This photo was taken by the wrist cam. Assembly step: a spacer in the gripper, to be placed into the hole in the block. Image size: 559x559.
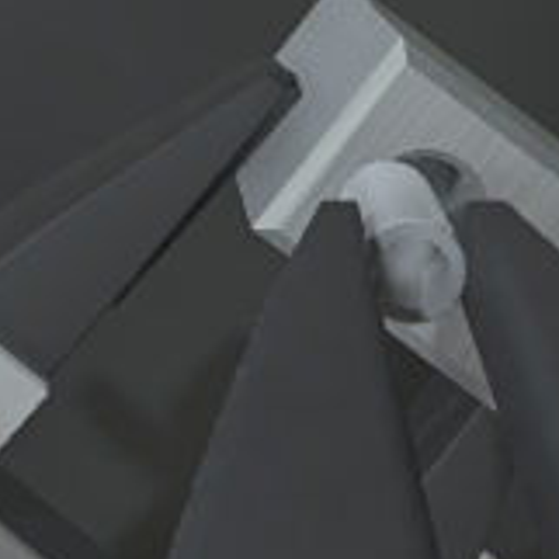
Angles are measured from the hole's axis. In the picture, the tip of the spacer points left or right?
right
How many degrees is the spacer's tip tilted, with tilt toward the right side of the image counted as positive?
3°
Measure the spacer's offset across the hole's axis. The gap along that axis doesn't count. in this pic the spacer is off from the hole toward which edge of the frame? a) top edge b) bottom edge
a
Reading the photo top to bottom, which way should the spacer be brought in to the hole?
Toward the bottom
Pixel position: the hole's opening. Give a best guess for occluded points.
(426, 209)
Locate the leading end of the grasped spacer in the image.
(387, 208)
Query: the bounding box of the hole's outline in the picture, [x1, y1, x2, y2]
[374, 158, 477, 260]
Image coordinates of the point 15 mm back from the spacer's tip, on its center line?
(405, 252)
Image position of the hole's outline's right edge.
(477, 209)
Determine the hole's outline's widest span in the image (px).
104
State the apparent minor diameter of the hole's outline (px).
101
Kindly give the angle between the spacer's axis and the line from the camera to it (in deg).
14
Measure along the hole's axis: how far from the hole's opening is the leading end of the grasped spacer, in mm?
10 mm
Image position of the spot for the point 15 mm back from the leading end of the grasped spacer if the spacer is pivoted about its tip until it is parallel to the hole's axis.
(414, 253)
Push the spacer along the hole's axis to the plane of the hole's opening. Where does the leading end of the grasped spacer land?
(371, 182)
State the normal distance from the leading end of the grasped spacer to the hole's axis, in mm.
6
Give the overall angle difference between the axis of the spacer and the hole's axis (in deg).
3
